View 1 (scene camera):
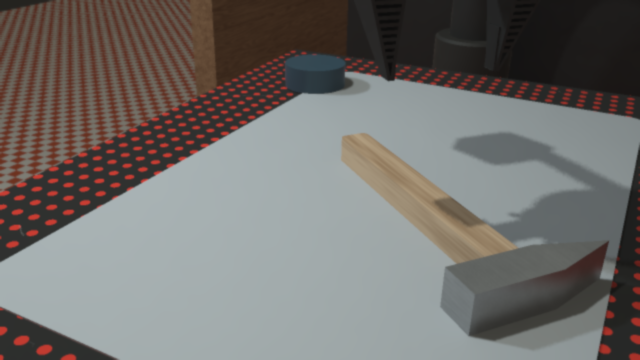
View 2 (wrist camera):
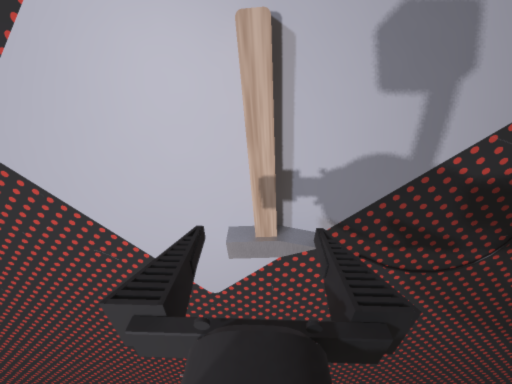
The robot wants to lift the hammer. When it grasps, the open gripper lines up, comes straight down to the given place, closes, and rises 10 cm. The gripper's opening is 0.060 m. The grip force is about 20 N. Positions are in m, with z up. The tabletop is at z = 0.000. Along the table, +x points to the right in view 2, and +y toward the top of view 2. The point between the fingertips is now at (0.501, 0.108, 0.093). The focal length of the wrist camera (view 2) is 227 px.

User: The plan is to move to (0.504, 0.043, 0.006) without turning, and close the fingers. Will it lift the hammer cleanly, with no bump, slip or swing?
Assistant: Yes
